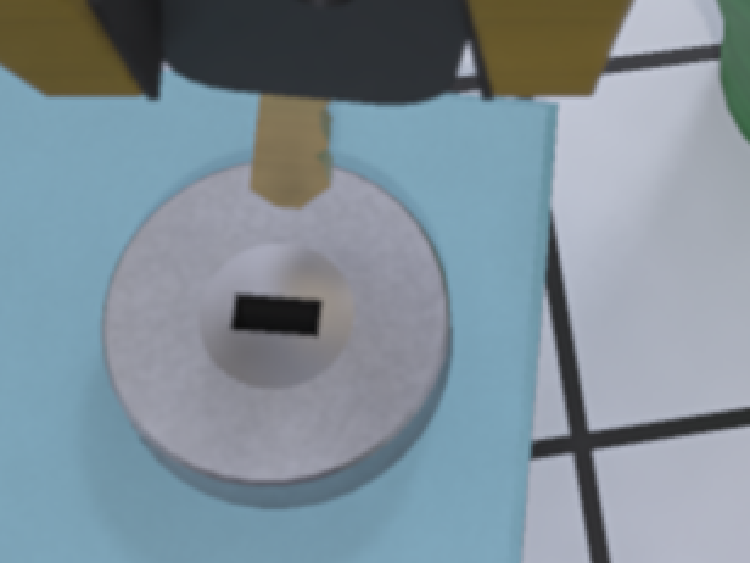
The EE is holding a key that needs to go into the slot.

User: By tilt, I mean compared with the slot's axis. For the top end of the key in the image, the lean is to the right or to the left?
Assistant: right
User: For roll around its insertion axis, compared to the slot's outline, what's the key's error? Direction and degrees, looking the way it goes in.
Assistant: Counterclockwise 3°
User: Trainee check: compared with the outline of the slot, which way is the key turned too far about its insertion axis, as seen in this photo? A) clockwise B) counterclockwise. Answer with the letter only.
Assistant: B
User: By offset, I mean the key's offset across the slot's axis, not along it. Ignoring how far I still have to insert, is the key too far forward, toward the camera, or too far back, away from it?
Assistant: It's too far back.
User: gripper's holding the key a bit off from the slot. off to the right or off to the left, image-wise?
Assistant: to the right
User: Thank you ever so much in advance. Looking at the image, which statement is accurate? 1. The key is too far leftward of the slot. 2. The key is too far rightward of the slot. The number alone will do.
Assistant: 2
